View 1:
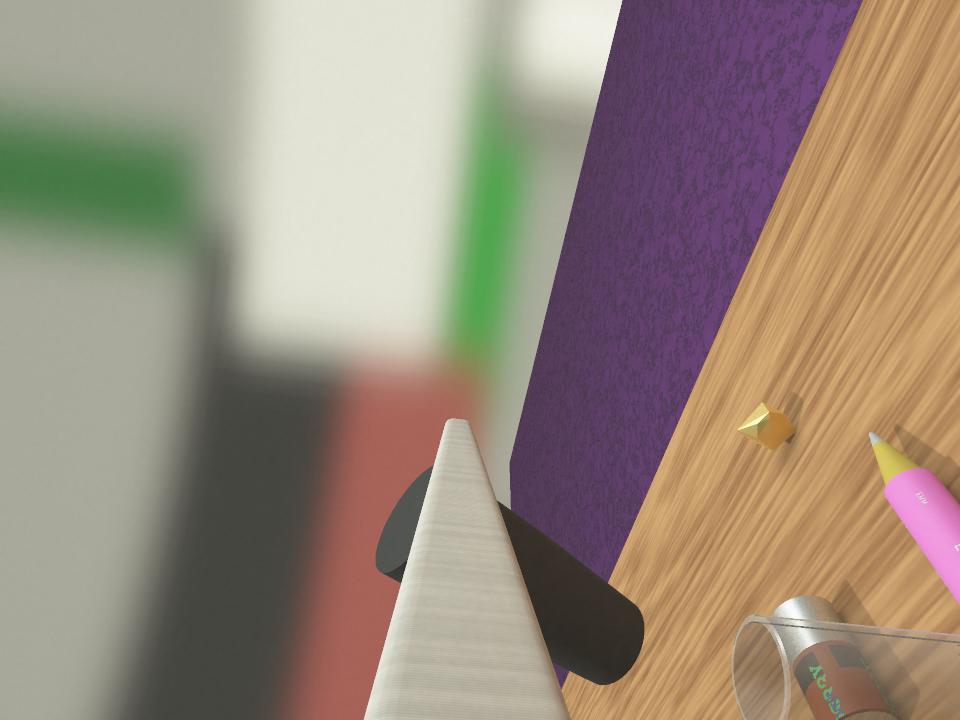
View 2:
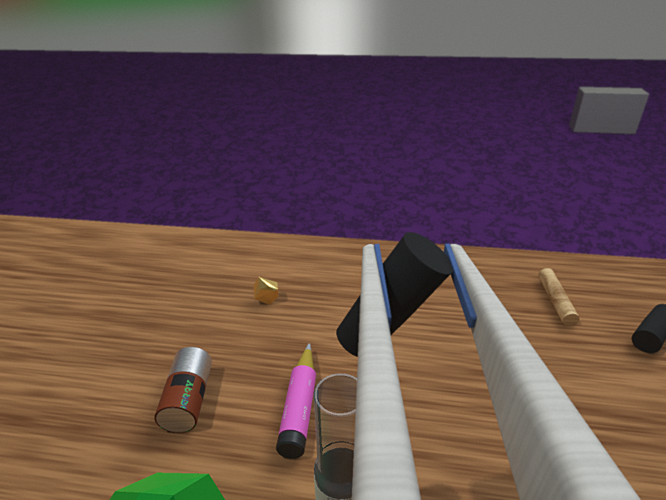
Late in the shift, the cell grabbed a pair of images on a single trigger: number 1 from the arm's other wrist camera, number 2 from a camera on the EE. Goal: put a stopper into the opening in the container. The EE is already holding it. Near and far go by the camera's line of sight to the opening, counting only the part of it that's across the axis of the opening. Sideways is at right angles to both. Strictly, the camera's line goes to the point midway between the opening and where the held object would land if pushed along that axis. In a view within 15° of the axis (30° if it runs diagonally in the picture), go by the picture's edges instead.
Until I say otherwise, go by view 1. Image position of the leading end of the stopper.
(611, 641)
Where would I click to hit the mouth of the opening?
(757, 675)
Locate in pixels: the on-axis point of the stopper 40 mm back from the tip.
(434, 529)
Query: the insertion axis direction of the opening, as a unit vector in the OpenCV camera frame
[0.99, 0.12, 0.07]
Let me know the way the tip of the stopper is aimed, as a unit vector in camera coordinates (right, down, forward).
[0.77, 0.57, 0.30]
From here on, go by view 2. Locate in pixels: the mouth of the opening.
(340, 393)
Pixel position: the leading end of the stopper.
(354, 340)
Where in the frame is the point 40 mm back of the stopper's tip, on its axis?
(420, 262)
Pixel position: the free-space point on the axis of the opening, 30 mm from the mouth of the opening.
(339, 338)
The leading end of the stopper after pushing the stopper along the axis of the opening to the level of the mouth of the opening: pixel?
(353, 393)
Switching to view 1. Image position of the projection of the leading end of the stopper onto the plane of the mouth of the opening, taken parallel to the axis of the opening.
(766, 655)
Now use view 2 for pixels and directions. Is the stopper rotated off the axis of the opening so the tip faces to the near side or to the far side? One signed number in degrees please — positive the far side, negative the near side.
-2
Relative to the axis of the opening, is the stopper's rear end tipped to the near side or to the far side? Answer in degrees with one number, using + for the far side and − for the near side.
+2
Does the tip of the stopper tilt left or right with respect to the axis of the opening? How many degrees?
left, 32°
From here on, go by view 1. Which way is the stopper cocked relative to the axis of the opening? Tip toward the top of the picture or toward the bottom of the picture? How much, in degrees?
down, 20°
